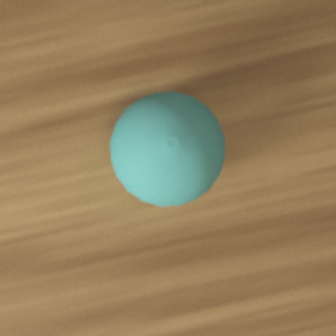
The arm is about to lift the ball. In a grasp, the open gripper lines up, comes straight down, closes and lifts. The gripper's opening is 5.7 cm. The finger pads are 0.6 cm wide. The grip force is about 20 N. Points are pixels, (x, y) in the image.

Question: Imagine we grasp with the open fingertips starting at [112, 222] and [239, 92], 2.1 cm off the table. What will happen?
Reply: It's held firmly, and lifts cleanly.
